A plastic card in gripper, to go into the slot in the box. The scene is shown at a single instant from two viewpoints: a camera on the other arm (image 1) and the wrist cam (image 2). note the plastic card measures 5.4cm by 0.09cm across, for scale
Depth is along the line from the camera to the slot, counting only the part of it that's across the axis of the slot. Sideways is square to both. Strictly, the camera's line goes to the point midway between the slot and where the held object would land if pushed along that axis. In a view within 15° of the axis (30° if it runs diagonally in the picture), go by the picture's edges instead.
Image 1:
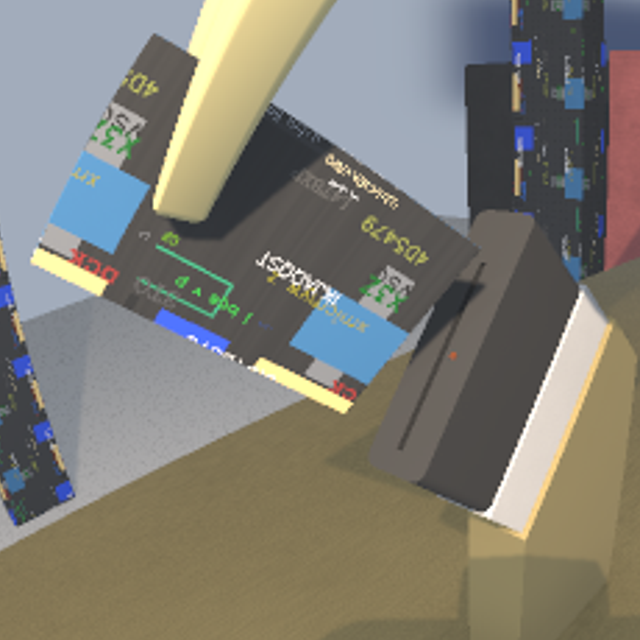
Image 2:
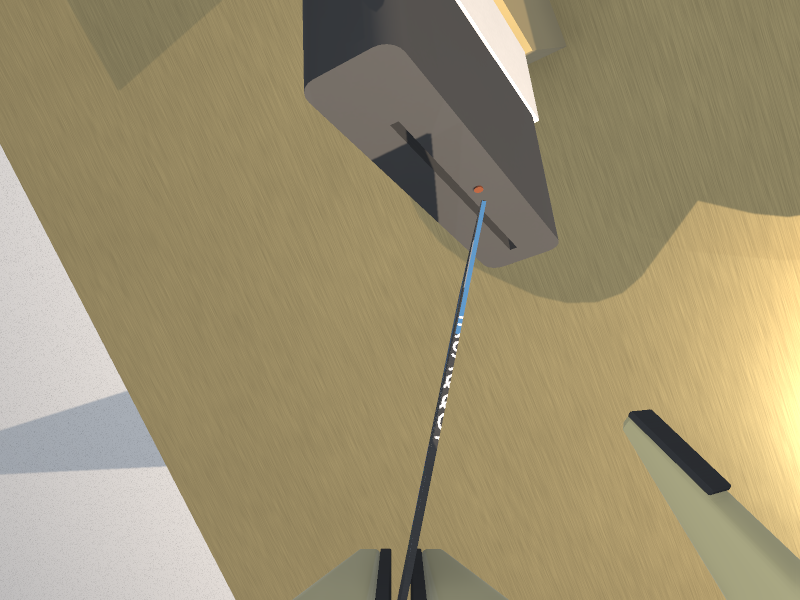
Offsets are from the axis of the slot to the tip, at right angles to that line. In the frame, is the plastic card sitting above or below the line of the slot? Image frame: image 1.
Below
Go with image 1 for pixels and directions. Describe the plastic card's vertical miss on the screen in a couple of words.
Too far down
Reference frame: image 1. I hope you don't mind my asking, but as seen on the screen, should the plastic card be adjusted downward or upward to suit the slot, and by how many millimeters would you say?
Upward, 1.5 mm
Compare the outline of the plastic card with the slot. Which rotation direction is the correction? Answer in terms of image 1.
Counterclockwise
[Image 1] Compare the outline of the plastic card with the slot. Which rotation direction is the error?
Clockwise
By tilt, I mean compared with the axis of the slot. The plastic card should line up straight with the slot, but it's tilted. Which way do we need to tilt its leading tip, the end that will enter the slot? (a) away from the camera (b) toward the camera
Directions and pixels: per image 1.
a
